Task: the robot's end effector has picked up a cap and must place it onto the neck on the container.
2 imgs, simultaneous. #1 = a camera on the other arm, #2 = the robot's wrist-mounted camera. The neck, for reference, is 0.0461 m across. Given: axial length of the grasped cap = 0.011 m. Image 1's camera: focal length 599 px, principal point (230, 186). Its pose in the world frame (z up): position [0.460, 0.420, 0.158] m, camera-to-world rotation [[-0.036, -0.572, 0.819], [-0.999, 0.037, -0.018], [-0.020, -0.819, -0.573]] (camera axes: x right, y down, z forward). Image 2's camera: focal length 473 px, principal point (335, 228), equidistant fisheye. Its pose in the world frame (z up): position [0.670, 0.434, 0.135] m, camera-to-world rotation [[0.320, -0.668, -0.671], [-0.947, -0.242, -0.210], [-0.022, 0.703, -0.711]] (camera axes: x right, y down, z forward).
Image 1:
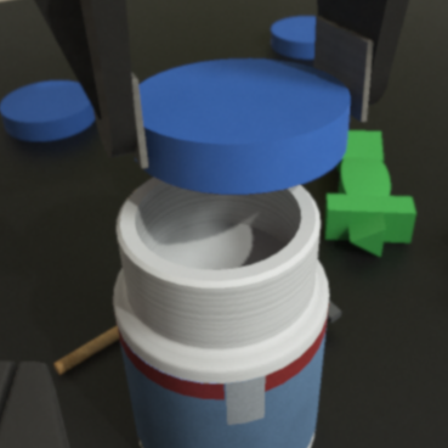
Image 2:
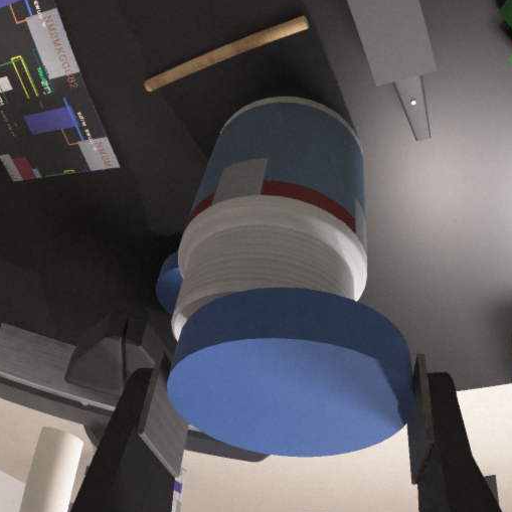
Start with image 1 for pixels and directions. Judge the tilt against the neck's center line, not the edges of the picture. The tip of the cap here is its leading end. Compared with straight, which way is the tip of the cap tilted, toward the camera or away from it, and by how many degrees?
Toward the camera, 5°
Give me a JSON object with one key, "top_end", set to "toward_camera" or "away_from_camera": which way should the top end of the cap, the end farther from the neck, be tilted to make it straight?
{"top_end": "toward_camera"}
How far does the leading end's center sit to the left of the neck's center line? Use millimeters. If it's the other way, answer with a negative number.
-5.4
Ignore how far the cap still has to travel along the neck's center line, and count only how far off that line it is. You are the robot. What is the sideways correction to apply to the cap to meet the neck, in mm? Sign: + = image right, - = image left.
-5.4 mm
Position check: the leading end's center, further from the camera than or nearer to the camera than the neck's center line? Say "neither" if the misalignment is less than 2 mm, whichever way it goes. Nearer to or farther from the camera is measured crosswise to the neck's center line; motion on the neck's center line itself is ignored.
further
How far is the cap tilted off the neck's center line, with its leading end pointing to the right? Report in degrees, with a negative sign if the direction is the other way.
1
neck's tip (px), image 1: (218, 212)
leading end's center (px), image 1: (239, 140)
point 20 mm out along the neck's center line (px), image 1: (215, 136)
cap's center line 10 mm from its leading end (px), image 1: (238, 100)
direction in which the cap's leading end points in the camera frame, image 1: [0.03, 0.86, 0.51]
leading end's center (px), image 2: (293, 364)
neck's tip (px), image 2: (261, 345)
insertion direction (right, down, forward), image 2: [0.02, -0.70, 0.71]
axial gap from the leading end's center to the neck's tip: 11.0 mm
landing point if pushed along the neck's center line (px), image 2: (296, 322)
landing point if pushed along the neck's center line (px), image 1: (239, 179)
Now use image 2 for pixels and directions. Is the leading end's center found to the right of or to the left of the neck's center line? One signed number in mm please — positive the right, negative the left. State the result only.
7.8
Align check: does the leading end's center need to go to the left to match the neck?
yes
